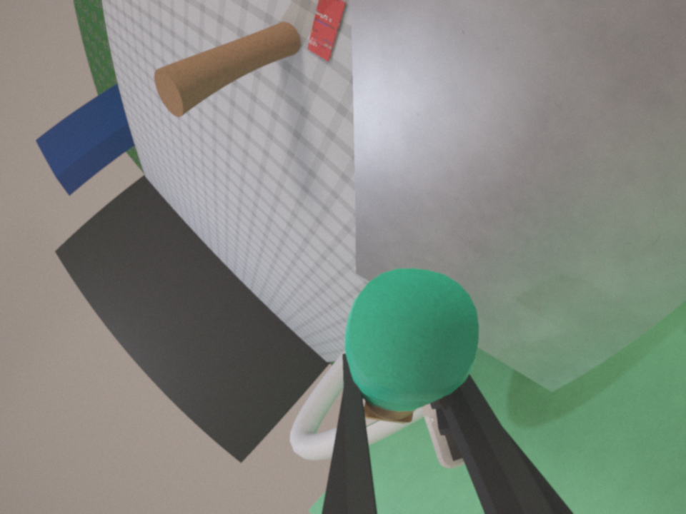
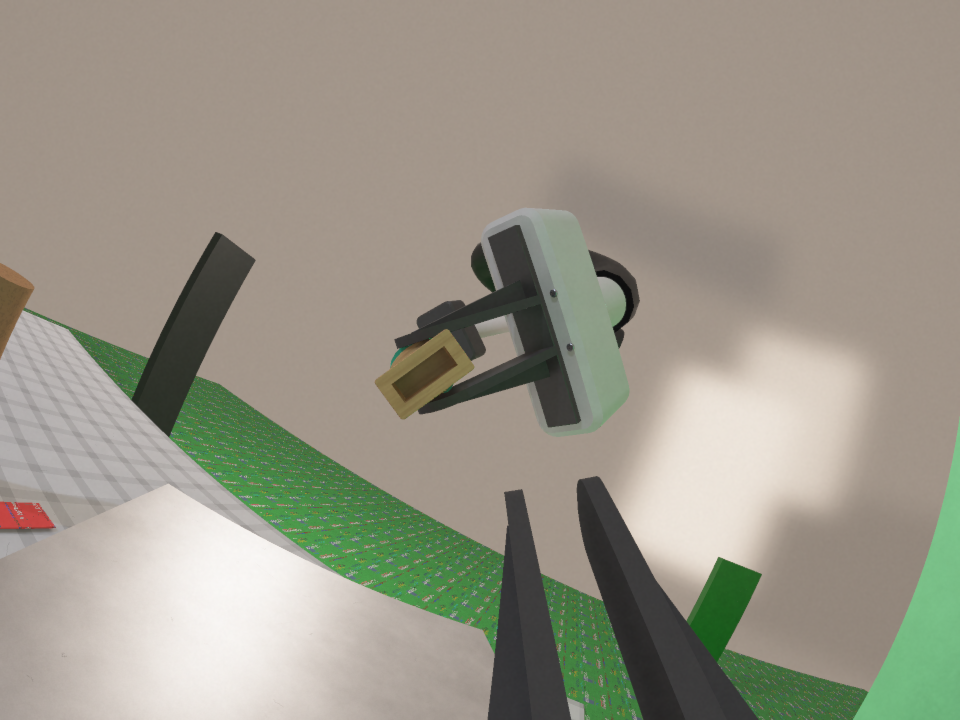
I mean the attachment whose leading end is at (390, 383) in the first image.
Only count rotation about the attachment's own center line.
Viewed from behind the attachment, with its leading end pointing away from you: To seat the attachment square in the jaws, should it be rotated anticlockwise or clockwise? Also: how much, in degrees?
Anticlockwise, 18 degrees

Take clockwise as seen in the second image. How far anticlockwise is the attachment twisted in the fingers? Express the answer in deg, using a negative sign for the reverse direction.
18

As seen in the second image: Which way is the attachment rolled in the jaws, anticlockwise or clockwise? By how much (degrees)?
Anticlockwise, 18 degrees
